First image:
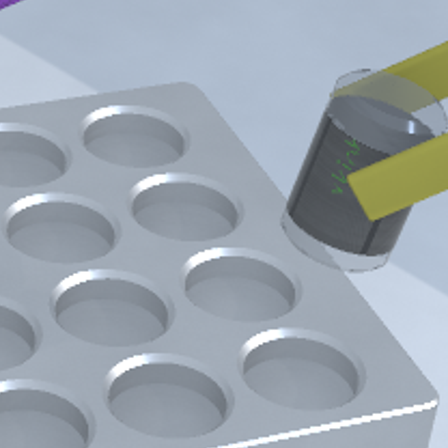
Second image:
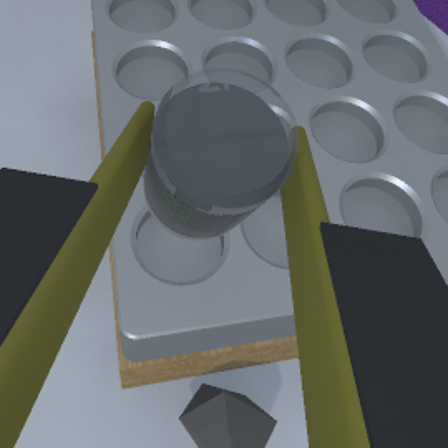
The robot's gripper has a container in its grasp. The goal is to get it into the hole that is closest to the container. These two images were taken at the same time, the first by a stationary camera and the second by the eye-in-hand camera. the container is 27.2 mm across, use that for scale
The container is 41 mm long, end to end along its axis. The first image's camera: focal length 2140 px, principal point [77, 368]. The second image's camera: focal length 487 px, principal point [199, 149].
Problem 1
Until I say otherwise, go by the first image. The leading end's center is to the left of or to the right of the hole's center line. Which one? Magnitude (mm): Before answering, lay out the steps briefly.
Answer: Leading end at [332, 244], hole at [301, 368]
Gap along the axis ≈ 36.7 mm
Pushed straight in, it lands at [310, 365]
Its miss has a component of 7.6 px to the right
Scale that way ≈ 4.09 px/mm
Offset = 7.6 / 4.09 = 1.9 mm
=> Right, 1.9 mm
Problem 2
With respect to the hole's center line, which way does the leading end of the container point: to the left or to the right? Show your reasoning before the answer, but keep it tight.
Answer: Leading end at [332, 244]
30 mm back along its center line: [378, 135]
If it were straight, that would be at [351, 137]
The difference has a component of 26.5 px to the right
At about 4.42 px/mm, that's 26.5 / 4.42 = 6.0 mm
Its tail end leans asin(6.0 / 30) = 12° that way, so its leading end points to the left
=> Left
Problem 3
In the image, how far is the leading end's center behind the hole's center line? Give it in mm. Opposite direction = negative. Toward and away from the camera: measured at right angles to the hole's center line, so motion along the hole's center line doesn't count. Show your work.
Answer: The first image: leading end at [332, 244], hole at [301, 368]
The second image: leading end at [196, 188], hole at [180, 236]
Let g be the gap along the axis, d the offset away from the first image's camera, and s the offset to the right in the first image
s ≈ 1.9 mm
In the first image it looks 30.0 mm out along the axis: 0.79 g + 0.62 d = 30.0
In the second image it looks 1.4 mm across the axis (right is positive): 0.98 d - 0.22 s = 1.4
Solving: g = 36.5 mm, d = 1.9 mm
=> 1.9
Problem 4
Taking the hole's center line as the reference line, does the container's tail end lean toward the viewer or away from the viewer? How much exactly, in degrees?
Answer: Away, 8 degrees
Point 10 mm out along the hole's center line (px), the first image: [307, 336]
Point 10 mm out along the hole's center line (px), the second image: [183, 223]
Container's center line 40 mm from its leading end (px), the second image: [229, 131]
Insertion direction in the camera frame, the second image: [-0.11, 0.54, 0.83]
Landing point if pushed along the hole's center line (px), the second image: [184, 243]
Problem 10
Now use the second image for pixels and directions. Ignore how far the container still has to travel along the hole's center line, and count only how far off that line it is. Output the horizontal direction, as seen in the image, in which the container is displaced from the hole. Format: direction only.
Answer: right
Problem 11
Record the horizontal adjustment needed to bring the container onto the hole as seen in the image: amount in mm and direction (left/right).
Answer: 1.5 mm left
